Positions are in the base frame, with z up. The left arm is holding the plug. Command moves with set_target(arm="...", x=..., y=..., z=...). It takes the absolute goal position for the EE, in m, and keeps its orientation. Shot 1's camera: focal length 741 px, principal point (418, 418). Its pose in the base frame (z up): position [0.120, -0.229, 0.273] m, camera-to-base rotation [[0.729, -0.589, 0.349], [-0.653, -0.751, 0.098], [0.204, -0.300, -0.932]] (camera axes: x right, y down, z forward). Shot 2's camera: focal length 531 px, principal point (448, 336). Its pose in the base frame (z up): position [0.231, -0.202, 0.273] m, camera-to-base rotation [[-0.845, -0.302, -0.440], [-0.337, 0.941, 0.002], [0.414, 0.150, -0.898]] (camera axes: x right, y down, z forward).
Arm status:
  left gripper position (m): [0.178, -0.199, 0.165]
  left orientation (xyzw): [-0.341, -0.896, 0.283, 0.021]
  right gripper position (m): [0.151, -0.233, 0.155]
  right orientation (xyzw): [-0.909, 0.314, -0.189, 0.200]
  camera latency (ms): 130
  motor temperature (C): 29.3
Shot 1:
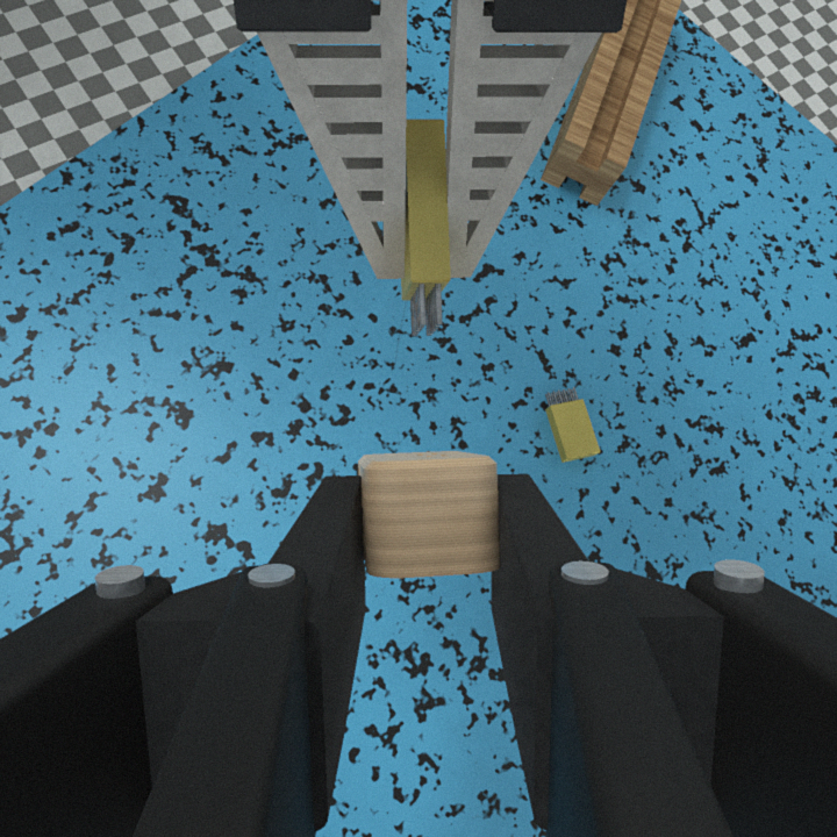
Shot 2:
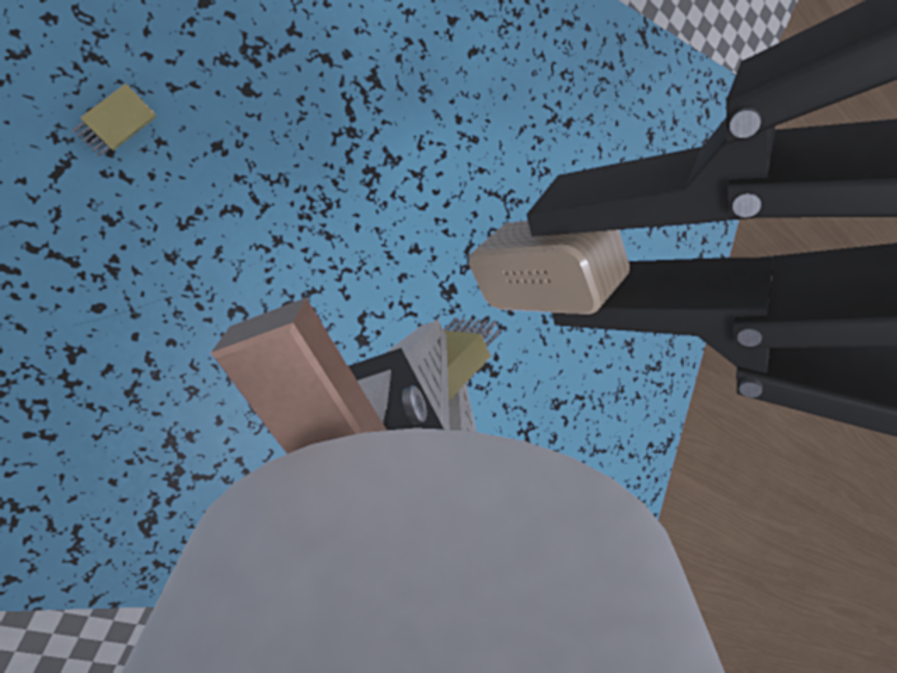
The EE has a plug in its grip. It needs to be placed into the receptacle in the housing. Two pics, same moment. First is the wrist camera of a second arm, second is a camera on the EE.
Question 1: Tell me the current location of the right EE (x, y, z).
[0.151, -0.233, 0.155]
